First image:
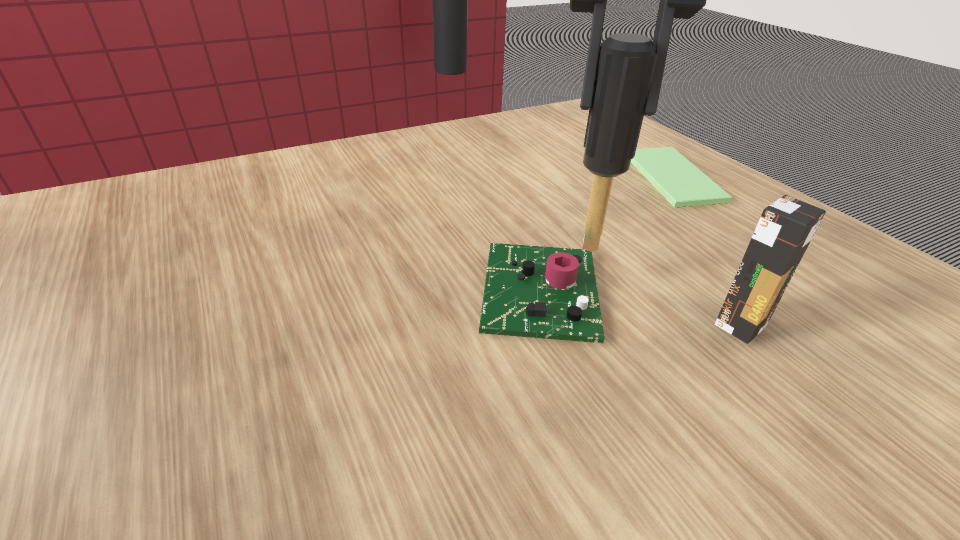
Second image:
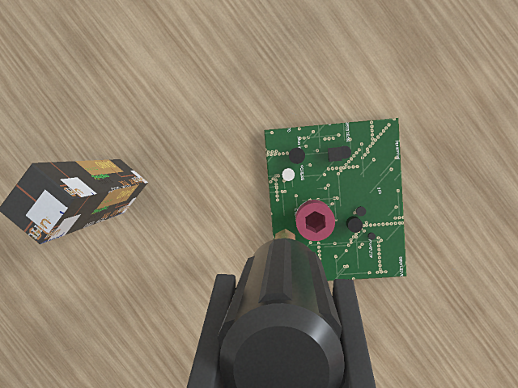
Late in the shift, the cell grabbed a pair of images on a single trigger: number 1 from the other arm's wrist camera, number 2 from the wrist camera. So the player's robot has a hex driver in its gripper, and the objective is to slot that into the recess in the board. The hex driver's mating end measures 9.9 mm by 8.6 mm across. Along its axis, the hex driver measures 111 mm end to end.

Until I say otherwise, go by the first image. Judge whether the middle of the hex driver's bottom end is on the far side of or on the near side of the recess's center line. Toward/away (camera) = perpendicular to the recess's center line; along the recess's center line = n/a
far side

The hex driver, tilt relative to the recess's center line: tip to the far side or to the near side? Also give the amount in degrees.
0.0 deg

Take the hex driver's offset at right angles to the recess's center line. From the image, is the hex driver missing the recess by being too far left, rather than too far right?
No

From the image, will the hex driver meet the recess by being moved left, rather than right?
Yes

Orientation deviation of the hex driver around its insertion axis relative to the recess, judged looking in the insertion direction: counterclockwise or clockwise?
clockwise

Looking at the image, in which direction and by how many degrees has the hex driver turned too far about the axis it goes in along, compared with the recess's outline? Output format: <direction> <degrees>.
clockwise 6.1

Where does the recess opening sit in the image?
(563, 261)

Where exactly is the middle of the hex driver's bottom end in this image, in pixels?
(590, 247)

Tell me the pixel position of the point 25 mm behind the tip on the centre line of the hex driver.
(597, 209)

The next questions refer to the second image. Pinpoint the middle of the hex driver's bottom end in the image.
(285, 239)

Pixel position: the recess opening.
(315, 222)

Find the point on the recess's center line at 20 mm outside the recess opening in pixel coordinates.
(318, 230)

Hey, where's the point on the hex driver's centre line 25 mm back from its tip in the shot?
(284, 252)

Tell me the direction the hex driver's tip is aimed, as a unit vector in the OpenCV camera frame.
[0.07, -0.10, 0.99]

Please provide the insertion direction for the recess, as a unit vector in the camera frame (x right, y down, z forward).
[0.07, -0.10, 0.99]

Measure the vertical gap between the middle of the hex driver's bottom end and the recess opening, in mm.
7

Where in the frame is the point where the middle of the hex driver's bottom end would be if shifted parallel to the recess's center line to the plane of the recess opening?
(285, 235)

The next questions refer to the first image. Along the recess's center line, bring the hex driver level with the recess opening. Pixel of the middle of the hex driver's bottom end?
(588, 258)
